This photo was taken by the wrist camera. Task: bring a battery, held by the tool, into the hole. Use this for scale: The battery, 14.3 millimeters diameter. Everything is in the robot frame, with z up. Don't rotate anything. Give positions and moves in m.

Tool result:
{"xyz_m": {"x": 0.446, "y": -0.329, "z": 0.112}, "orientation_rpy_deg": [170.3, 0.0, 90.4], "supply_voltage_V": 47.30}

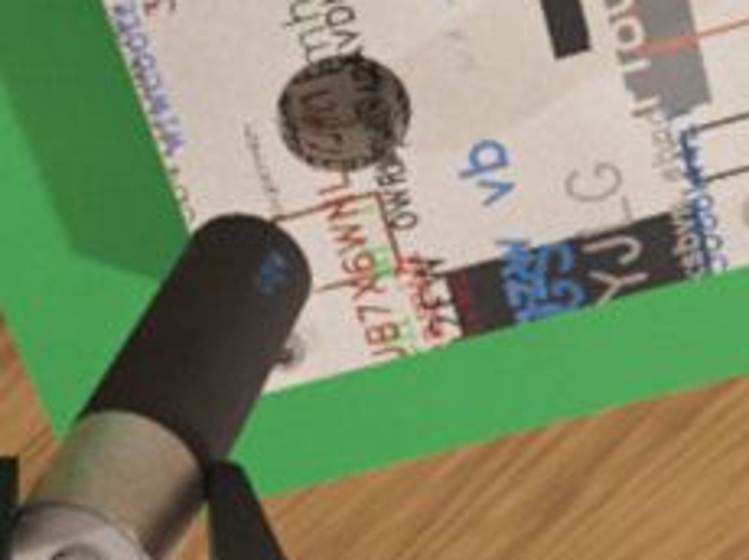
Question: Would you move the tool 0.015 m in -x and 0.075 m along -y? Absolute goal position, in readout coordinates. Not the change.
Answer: {"x": 0.431, "y": -0.404, "z": 0.112}
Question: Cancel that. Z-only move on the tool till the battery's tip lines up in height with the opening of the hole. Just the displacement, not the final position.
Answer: {"x": 0.000, "y": 0.000, "z": -0.014}
